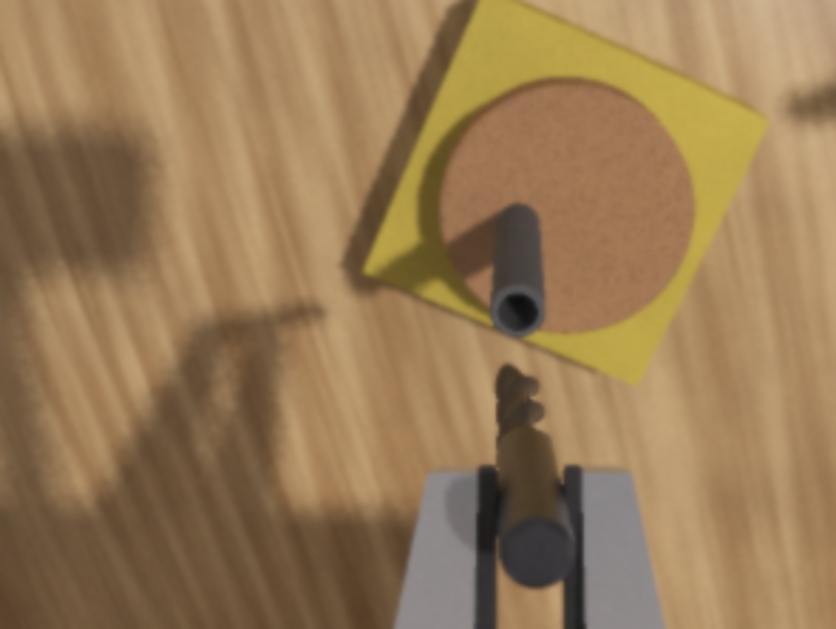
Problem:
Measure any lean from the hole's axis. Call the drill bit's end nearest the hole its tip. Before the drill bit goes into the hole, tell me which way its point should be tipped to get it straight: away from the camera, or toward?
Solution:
Toward

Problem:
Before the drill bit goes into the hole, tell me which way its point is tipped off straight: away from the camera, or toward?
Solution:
Away

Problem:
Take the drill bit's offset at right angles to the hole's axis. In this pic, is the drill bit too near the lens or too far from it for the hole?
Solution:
Too far

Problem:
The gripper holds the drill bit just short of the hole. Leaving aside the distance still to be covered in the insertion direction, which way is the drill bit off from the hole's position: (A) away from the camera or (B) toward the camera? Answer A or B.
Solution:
A
